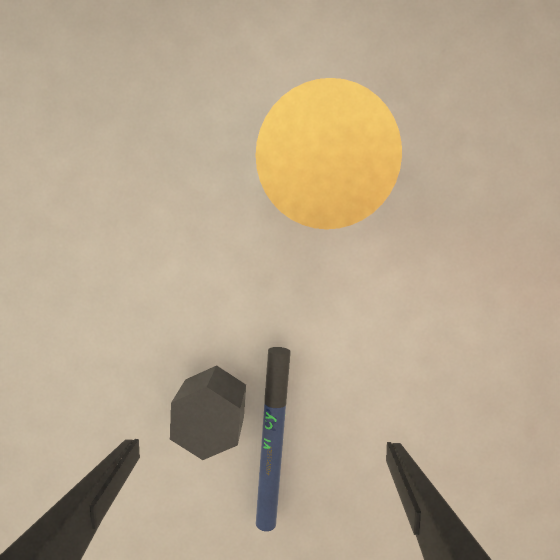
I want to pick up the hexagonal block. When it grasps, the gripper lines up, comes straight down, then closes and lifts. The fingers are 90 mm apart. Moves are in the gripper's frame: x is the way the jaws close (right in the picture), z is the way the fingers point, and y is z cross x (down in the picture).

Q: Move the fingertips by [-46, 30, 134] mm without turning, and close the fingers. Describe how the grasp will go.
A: It slips out as the fingers close.

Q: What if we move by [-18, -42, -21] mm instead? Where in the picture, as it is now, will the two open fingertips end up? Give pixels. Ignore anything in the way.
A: [46, 359] and [347, 361]

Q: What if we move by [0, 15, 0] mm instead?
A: [142, 485] and [384, 489]

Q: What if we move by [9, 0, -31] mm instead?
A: [133, 509] and [444, 514]
